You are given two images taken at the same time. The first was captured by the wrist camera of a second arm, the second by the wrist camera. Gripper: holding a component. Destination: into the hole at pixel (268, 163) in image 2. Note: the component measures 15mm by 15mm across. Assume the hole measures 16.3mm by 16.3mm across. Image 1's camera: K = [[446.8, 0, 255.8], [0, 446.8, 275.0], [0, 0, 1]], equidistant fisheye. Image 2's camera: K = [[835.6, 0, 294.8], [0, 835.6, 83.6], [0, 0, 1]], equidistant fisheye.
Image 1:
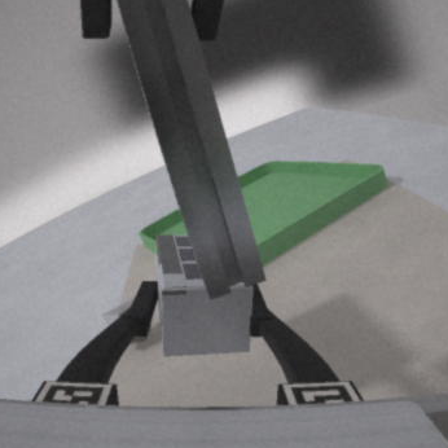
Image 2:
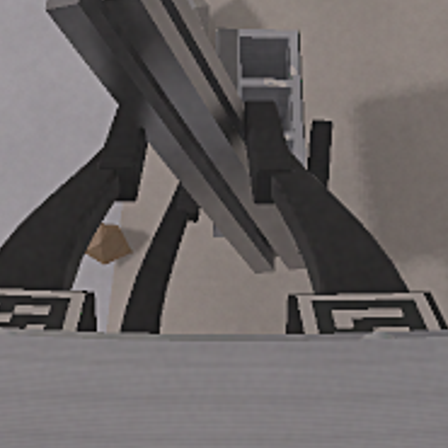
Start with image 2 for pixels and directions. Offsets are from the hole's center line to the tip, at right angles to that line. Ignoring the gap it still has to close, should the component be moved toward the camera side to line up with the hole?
No
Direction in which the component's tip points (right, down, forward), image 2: [0.22, 0.51, 0.83]
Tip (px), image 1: (232, 280)
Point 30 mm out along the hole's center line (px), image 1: (211, 179)
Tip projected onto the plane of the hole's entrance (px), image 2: (278, 254)

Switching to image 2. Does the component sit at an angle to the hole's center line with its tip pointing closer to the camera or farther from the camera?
Farther

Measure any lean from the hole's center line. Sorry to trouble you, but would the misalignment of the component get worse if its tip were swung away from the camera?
Yes
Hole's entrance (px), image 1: (208, 270)

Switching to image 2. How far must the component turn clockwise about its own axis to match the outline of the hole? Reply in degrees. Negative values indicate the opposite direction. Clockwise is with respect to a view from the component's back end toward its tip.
0.0
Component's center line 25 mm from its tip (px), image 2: (257, 211)
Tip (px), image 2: (281, 245)
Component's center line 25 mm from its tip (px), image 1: (205, 191)
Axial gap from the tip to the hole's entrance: 7.0 mm
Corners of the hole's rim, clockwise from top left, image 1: (181, 263), (228, 262), (237, 278), (186, 279)
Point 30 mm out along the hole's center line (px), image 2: (276, 113)
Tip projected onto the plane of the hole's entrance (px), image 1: (231, 304)

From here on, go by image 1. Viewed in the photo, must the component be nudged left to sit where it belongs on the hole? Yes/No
Yes

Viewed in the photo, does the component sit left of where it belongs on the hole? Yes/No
No
